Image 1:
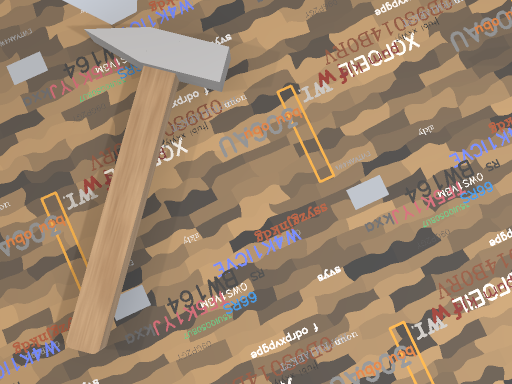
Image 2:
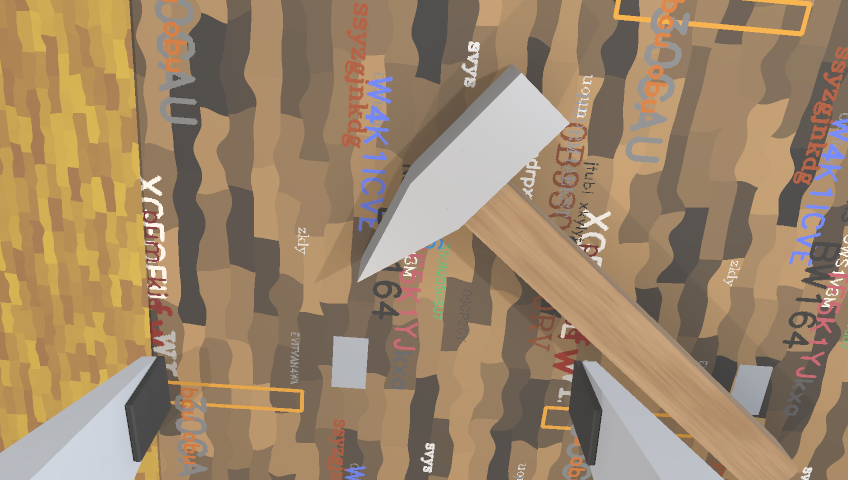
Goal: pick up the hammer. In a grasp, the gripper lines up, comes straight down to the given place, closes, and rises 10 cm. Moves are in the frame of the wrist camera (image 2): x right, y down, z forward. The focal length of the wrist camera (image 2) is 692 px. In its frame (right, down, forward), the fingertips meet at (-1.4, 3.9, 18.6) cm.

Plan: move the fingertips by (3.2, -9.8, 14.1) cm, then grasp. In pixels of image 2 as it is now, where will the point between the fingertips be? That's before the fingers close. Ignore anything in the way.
(462, 114)

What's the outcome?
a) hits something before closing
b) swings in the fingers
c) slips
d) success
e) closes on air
b

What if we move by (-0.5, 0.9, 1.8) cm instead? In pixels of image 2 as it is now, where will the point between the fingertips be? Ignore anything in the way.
(359, 400)

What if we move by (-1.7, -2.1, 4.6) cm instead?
(330, 291)

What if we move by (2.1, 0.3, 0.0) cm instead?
(450, 395)

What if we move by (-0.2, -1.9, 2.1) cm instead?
(370, 306)
